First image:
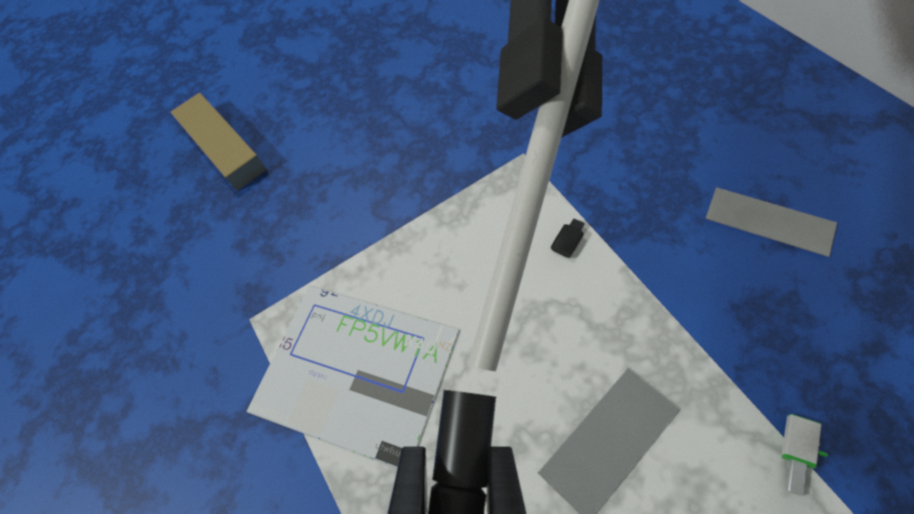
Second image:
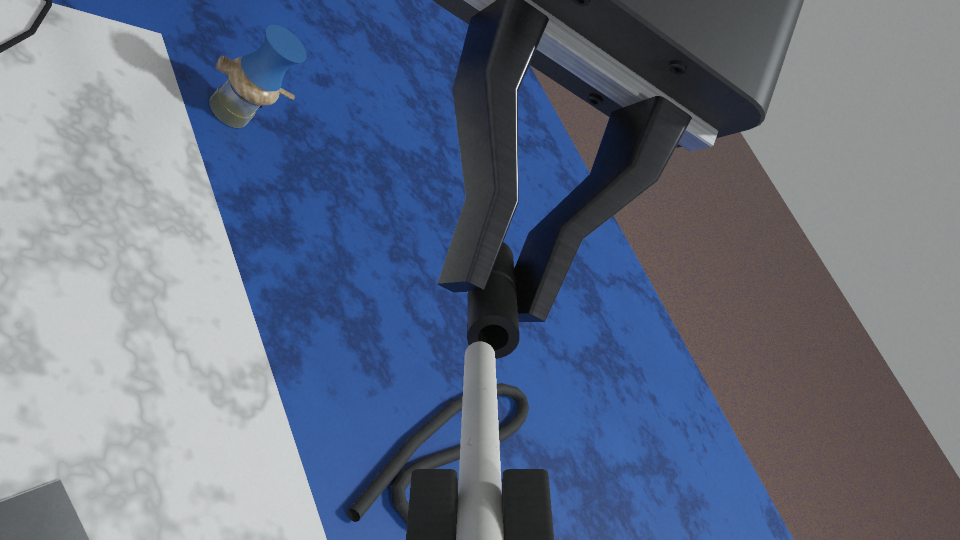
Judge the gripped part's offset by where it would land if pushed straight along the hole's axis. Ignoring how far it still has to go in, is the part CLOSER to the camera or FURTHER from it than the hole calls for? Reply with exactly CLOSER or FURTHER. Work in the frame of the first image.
FURTHER
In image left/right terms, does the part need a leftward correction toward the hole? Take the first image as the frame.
Yes
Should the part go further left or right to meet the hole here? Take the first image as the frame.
left
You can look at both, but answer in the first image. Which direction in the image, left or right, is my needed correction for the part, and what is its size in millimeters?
Left, 2 mm
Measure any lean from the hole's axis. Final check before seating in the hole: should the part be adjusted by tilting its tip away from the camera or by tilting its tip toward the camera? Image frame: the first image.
It should be adjusted by tilting its tip 12.1° toward the camera.
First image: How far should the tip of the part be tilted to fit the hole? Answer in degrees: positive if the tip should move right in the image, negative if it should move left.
+9.2°
